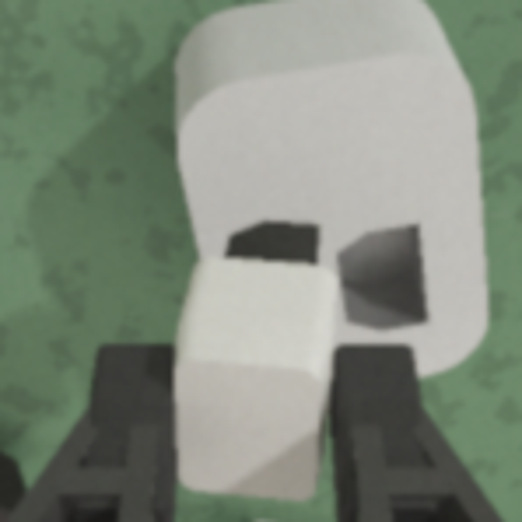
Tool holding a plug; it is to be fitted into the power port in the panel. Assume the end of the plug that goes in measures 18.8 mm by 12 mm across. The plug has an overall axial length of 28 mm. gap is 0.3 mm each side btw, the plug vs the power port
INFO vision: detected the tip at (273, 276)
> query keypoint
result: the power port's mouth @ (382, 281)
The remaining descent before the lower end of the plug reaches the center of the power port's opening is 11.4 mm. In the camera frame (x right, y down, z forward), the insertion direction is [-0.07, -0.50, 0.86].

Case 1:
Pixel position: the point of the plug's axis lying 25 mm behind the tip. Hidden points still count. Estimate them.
(250, 410)
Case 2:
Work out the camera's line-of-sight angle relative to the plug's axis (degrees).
38.1°
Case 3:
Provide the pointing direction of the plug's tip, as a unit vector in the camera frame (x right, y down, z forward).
[0.12, -0.48, 0.87]
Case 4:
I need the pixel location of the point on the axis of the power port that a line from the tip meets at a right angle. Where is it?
(396, 333)
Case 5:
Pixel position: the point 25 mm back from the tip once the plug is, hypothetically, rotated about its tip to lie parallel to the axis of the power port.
(292, 414)
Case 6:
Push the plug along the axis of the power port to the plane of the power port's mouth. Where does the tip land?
(266, 226)
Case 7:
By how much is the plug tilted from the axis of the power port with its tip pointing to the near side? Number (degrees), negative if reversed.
-3.3
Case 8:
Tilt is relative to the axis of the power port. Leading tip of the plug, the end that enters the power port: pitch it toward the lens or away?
Toward the lens
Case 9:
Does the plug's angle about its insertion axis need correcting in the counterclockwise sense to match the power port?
Yes.
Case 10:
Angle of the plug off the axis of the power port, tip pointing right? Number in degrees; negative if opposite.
+10.7
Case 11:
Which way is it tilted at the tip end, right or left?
right
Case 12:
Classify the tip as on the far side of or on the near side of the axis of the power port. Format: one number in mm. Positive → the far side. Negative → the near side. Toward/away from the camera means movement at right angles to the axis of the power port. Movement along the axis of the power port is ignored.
-14.3
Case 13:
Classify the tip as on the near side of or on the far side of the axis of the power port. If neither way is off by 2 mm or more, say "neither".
Near side
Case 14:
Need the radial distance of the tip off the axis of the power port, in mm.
20.7 mm
